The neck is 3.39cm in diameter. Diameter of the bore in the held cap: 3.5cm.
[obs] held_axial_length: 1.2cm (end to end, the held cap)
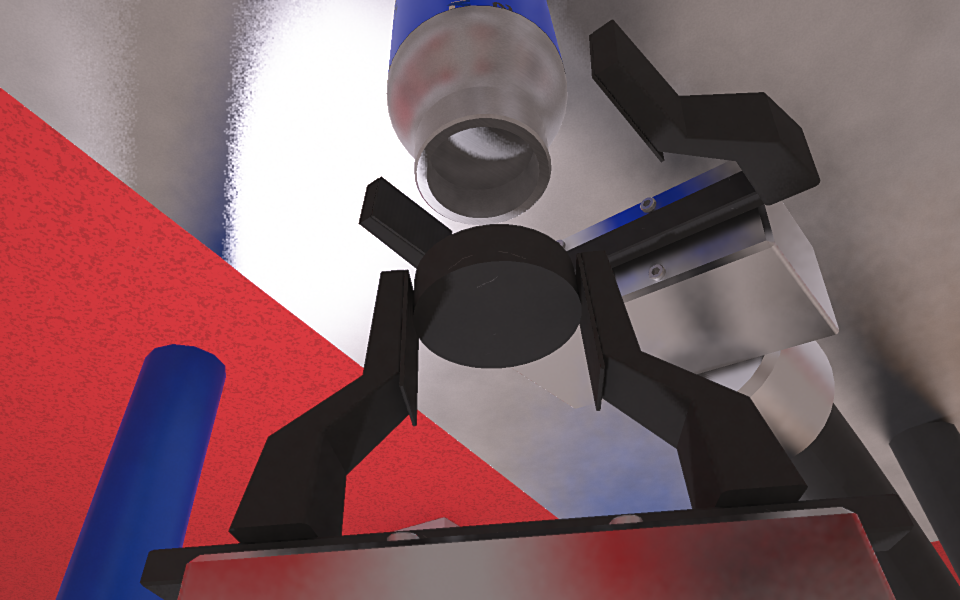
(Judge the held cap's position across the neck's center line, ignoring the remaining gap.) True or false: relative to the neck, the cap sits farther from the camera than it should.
True
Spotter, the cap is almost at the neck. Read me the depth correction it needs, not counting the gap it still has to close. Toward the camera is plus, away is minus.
+14.1 mm
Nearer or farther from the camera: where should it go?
nearer
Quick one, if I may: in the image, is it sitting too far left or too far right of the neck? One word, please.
right
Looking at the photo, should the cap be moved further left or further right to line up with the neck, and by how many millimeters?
Further left, 0.6 mm
